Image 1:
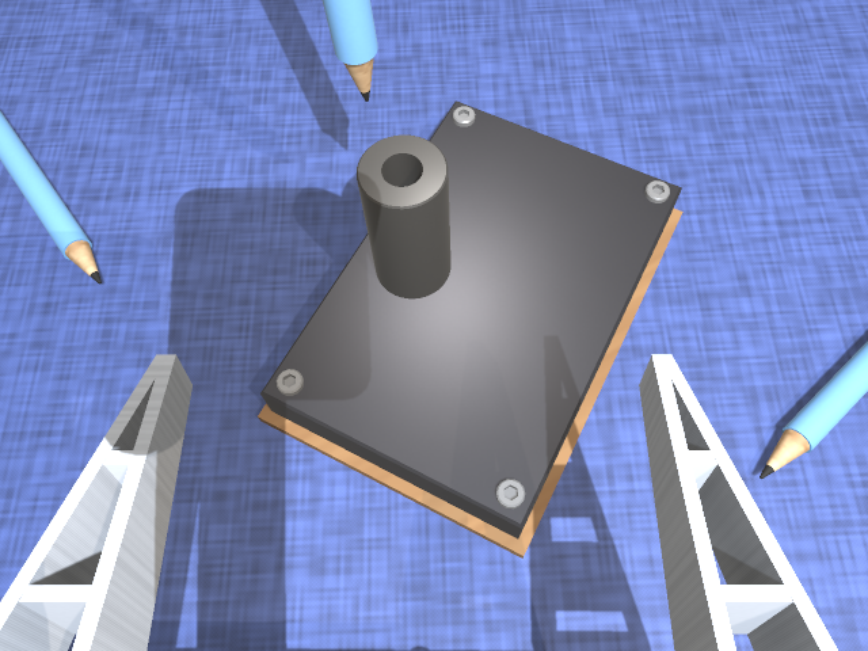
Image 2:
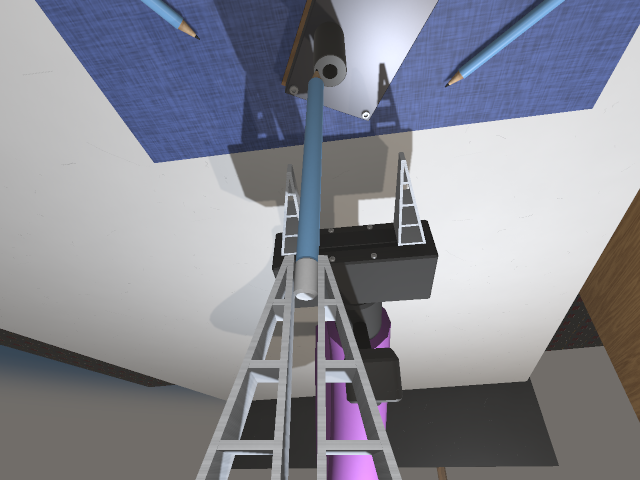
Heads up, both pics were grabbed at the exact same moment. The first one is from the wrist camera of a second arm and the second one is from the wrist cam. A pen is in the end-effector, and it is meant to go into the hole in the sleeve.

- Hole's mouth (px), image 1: [402, 169]
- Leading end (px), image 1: [366, 100]
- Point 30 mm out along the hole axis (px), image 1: [390, 65]
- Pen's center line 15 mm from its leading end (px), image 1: [355, 45]
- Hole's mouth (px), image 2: [330, 71]
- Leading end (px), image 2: [316, 69]
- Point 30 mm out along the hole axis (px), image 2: [330, 102]
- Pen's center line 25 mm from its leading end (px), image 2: [315, 97]
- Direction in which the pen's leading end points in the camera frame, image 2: [0.02, -0.84, 0.55]
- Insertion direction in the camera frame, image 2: [0.00, -0.82, 0.57]
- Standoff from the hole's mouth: 12 mm
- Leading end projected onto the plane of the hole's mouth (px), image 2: [316, 58]
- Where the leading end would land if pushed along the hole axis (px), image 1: [373, 138]

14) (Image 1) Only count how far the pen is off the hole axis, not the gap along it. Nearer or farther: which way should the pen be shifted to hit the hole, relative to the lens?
Nearer

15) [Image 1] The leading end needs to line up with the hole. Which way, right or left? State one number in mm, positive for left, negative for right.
-5

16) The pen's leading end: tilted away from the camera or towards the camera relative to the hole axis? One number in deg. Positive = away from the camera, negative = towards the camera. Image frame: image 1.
1.2

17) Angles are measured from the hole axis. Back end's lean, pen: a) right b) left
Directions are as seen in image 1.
b

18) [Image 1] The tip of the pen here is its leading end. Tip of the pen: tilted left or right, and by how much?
Right by 1.7°
